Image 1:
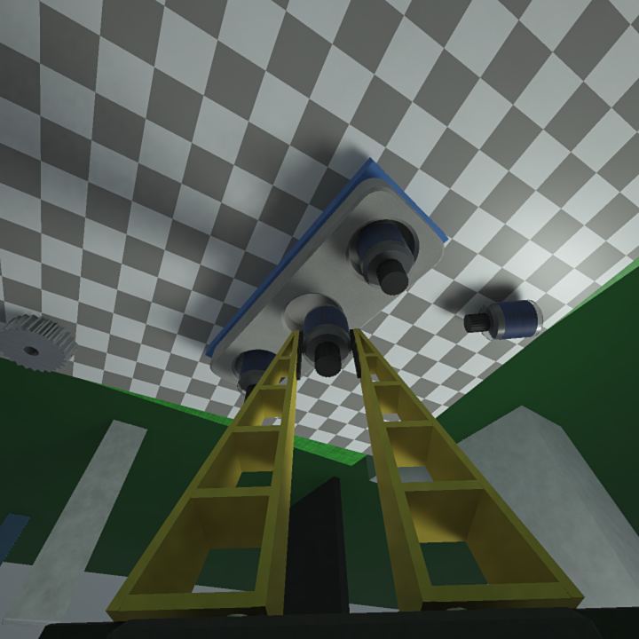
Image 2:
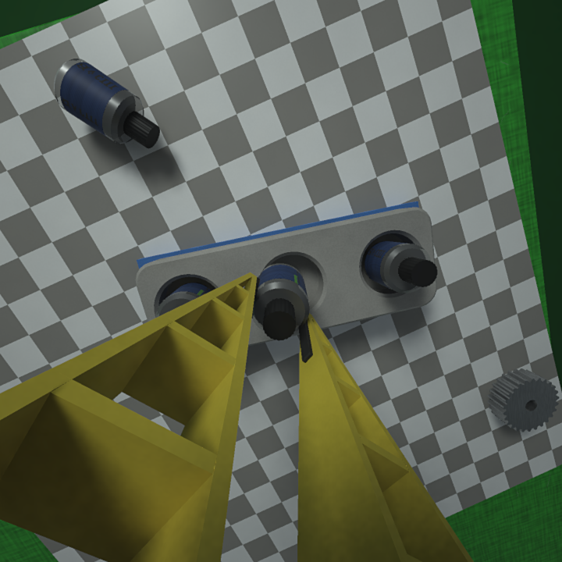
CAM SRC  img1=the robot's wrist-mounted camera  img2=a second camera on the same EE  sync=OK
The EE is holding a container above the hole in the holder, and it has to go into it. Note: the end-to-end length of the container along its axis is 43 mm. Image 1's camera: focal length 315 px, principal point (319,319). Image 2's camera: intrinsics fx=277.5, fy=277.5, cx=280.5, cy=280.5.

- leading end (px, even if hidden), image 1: (325,321)
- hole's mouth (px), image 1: (312,319)
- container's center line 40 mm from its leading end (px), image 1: (327,362)
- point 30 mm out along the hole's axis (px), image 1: (313,354)
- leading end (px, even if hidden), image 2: (280,285)
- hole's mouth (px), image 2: (293,286)
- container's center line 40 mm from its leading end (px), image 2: (279,322)
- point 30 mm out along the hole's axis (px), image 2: (302,300)
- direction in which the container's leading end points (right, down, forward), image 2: [0.01, -0.34, 0.94]
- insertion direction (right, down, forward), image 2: [-0.09, -0.19, 0.98]
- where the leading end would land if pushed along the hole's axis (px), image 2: (279,282)
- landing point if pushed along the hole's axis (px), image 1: (325,314)
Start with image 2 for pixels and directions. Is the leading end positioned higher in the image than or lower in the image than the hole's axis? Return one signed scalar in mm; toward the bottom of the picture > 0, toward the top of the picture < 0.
-2.2
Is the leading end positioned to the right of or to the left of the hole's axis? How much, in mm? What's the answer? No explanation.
left, 7.7 mm
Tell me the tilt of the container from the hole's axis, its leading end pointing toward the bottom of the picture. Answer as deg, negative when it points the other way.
-9
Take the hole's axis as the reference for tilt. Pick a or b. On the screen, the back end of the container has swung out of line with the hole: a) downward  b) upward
a
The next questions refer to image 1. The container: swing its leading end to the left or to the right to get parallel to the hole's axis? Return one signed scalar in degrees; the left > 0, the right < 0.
1
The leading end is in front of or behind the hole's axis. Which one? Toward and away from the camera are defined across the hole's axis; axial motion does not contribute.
in front
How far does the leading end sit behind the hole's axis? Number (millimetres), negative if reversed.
-2.8
